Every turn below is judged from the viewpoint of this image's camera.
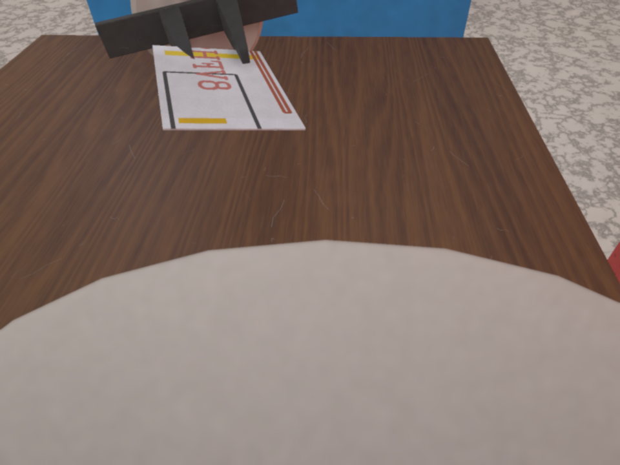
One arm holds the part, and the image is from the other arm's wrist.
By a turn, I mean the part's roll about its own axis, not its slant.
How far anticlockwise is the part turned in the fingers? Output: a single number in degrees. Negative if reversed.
-17.0
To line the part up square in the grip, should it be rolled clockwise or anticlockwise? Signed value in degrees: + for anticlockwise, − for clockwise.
17.0
